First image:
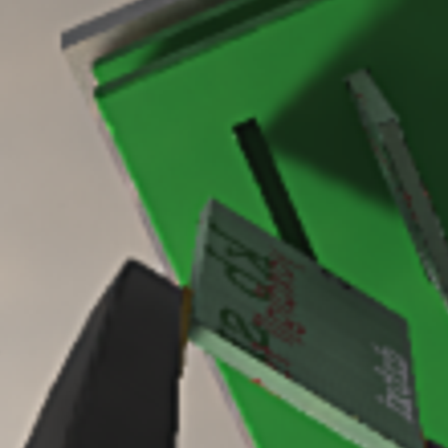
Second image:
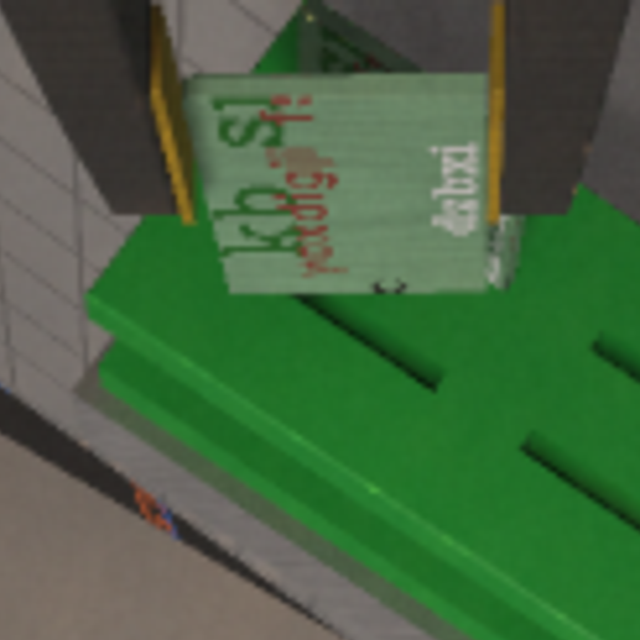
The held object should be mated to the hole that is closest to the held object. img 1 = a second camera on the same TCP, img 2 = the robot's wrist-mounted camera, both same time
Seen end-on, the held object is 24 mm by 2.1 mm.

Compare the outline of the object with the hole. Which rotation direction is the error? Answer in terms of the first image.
Counterclockwise
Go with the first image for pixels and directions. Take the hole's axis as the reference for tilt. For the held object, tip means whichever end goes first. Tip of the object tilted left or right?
Right
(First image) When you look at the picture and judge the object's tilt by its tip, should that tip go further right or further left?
The tip should go further left.
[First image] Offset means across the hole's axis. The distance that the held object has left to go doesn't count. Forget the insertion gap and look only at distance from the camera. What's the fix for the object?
Move it toward the camera.
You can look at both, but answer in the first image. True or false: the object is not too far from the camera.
False
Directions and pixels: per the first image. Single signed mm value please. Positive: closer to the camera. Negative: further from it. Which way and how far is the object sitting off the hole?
-2.4
